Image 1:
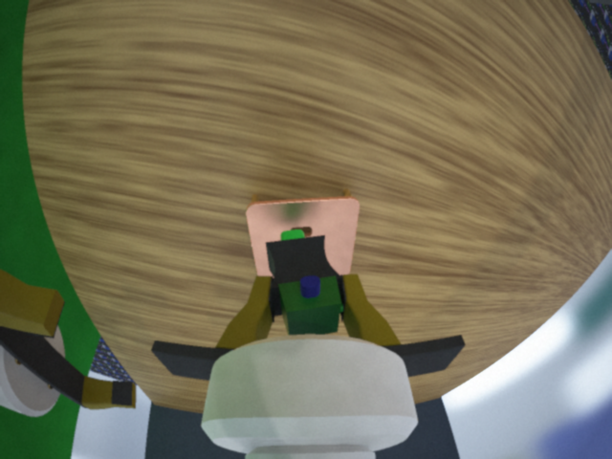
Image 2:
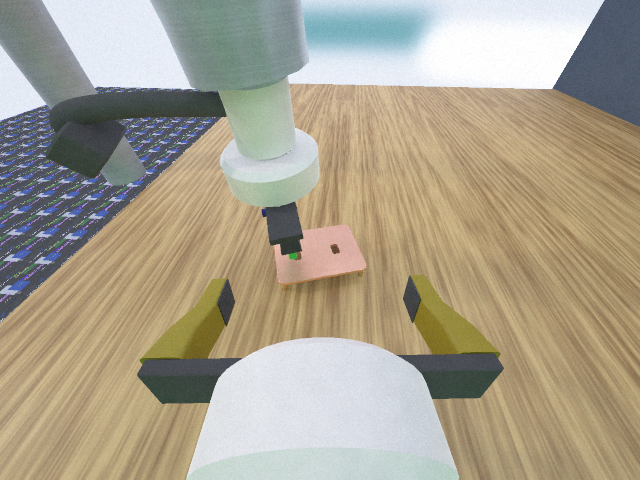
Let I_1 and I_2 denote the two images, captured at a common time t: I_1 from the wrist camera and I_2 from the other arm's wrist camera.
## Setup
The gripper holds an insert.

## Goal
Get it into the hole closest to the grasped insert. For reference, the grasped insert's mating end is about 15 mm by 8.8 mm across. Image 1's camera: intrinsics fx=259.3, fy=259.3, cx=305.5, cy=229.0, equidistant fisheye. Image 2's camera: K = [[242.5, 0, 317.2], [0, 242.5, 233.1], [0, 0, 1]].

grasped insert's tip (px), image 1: (291, 235)
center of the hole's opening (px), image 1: (301, 232)
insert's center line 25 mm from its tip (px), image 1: (298, 260)
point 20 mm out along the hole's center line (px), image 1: (303, 252)
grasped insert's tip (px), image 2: (292, 254)
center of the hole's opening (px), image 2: (297, 255)
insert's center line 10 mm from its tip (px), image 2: (291, 248)
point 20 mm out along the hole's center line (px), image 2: (296, 243)
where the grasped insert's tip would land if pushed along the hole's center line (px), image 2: (293, 260)
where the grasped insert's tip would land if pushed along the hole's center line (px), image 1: (291, 226)

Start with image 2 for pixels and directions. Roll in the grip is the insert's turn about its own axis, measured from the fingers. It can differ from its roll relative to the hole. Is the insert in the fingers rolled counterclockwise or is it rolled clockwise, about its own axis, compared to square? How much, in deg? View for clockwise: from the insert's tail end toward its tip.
0°

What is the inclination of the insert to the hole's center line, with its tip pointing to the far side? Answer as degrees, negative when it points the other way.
-5

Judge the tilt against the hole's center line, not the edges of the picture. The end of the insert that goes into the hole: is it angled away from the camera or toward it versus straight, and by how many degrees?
Toward the camera, 5°

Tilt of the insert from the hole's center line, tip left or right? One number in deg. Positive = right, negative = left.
5

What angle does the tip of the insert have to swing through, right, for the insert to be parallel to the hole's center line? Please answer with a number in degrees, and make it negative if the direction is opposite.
-5

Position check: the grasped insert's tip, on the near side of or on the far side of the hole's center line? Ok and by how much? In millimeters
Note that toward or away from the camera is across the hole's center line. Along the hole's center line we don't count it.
7 mm to the near side

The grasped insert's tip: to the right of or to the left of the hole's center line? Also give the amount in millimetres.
5 mm left
